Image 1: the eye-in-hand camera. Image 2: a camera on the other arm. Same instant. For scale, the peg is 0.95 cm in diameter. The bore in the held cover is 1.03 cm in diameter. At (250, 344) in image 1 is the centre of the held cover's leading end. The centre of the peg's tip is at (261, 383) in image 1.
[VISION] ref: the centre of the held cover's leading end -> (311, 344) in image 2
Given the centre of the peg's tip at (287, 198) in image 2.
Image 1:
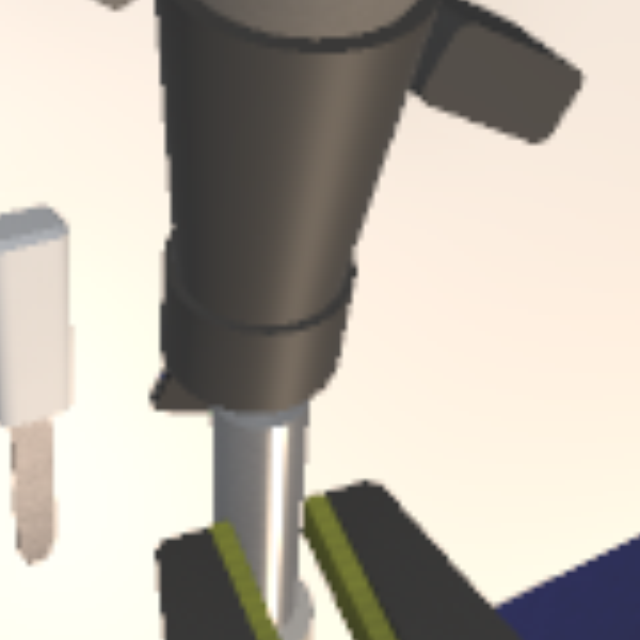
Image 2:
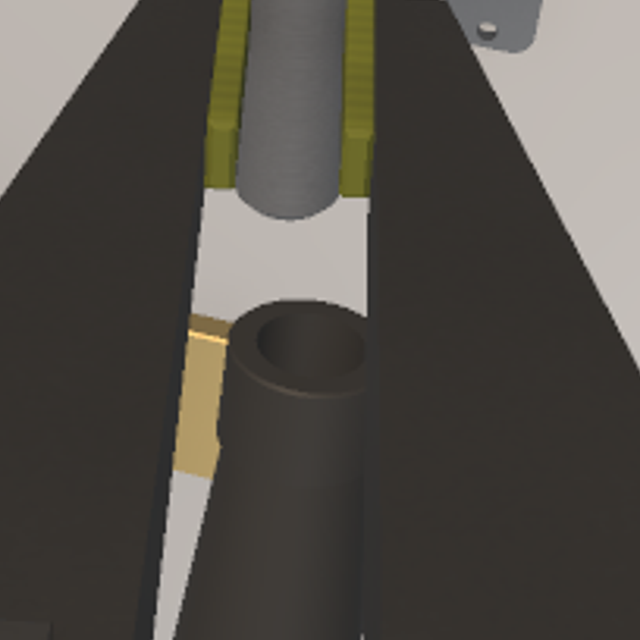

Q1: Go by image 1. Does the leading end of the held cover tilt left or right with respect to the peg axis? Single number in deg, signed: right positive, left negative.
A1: -4.1
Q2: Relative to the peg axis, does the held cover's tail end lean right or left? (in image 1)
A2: right
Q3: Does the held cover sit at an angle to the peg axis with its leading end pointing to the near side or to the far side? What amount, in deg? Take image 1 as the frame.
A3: 0.3 degrees to the far side
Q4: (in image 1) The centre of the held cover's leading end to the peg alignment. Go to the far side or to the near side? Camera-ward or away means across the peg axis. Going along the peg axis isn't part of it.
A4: far side
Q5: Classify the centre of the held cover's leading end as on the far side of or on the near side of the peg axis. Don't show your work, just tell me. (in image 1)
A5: near side
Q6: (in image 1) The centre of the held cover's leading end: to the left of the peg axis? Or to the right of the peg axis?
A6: left
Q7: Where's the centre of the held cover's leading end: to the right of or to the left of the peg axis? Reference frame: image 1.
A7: left
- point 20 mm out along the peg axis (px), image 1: (265, 233)
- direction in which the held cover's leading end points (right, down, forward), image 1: [-0.12, 0.66, 0.74]
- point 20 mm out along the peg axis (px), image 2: (276, 376)
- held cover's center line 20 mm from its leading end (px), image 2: (286, 517)
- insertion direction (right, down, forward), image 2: [0.07, -0.89, -0.46]
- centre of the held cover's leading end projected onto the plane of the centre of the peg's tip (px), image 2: (319, 231)
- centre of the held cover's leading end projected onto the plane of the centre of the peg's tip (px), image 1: (248, 431)
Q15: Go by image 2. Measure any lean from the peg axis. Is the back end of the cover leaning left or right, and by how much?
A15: Left, 3.7°
